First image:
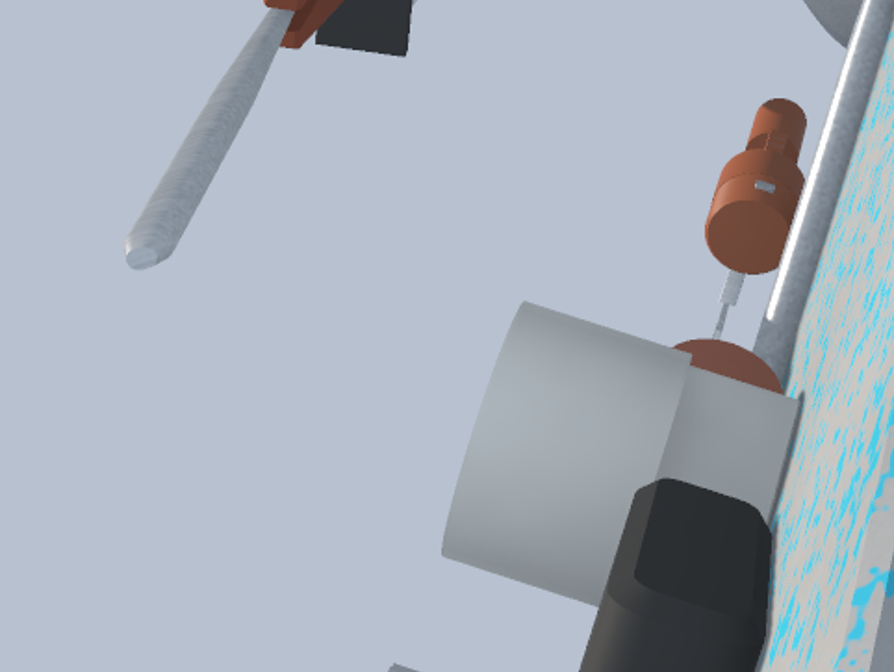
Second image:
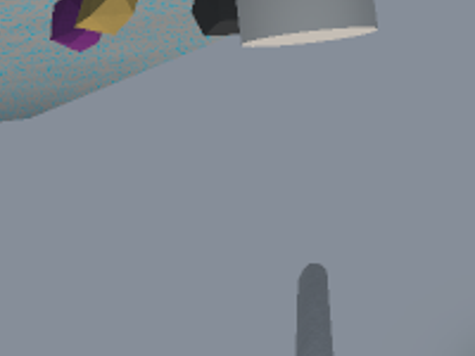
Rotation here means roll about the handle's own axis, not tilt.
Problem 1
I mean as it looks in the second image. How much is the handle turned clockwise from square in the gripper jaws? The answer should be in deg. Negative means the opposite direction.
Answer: 28

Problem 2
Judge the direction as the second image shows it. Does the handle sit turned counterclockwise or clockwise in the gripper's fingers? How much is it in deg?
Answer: clockwise, 28°

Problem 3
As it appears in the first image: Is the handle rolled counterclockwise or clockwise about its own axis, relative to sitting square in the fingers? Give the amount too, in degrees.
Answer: counterclockwise, 28°

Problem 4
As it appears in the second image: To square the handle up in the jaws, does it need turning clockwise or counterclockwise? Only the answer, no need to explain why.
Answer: counterclockwise
